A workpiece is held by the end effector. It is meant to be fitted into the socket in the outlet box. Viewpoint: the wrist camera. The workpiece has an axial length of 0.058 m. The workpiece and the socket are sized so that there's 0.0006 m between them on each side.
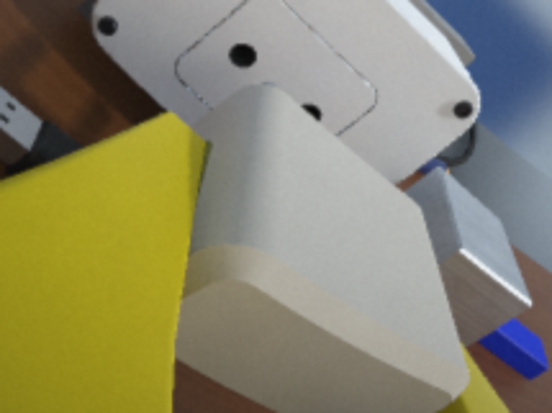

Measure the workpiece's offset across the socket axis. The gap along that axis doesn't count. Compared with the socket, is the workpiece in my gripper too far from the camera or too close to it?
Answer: It's too far from the camera.
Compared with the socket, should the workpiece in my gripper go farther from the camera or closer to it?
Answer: It should go closer to the camera.
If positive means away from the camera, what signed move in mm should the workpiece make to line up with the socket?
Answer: -1.7 mm
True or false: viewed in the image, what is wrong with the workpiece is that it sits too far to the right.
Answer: True
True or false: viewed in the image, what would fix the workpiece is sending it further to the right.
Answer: False
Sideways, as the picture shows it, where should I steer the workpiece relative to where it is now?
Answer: Further left
